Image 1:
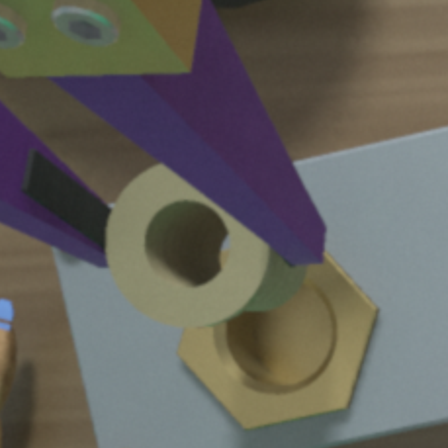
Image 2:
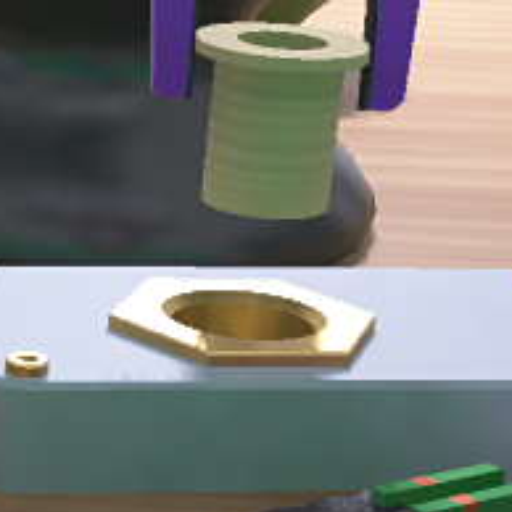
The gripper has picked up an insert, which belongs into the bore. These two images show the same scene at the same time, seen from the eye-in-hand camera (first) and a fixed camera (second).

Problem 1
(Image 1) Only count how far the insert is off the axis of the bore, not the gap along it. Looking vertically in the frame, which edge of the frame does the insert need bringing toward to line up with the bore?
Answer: The bottom edge
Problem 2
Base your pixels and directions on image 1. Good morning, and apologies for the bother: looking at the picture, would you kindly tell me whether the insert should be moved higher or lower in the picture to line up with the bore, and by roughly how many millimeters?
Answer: Lower, by 13.5 mm
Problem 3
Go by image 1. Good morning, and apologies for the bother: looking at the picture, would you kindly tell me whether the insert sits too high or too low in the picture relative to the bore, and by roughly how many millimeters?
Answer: Too high, by 13.5 mm
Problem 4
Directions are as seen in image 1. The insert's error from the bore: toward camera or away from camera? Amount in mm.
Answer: Toward camera, 1.0 mm.
